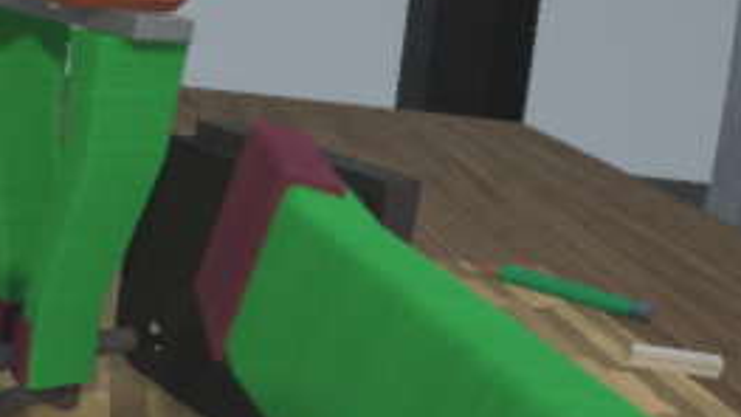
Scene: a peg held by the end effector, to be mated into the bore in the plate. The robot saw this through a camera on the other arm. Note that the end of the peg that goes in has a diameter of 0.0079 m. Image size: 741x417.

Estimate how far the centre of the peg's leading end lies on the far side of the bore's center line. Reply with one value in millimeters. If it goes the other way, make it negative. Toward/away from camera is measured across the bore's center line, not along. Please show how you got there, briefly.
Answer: Tip at (137, 337), bore at (152, 336)
Gap along the axis ≈ 1.6 mm
Pushed straight in, it lands at (141, 336)
Its miss has a component of 10.6 px further from the camera
Scale that way ≈ 1.8 px/mm
Offset = 10.6 / 1.8 = 5.9 mm
Final answer: 5.9
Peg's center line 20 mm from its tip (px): (81, 346)
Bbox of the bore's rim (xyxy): [143, 320, 161, 351]
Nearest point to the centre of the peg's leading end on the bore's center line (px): (147, 336)
